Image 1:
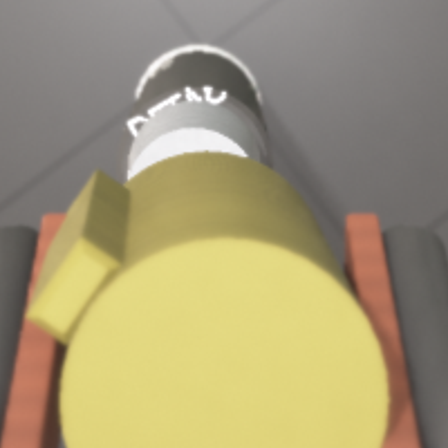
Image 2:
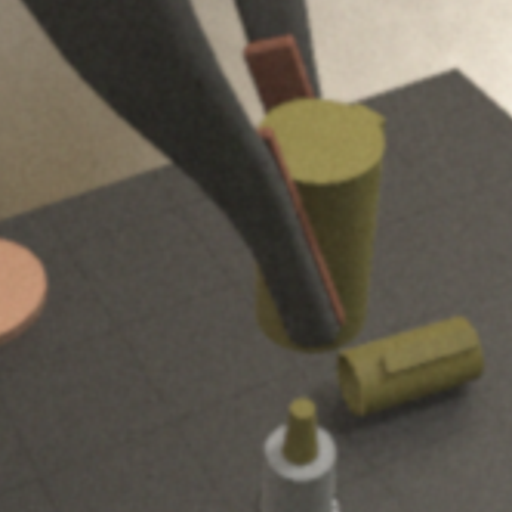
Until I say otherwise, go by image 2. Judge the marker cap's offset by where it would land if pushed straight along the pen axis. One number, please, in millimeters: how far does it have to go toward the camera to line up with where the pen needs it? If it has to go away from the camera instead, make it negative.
-1.3 mm
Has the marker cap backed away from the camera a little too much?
No
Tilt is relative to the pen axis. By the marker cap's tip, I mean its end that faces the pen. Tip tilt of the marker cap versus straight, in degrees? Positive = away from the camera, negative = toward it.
+2°
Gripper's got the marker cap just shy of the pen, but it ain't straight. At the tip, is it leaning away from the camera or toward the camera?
Away
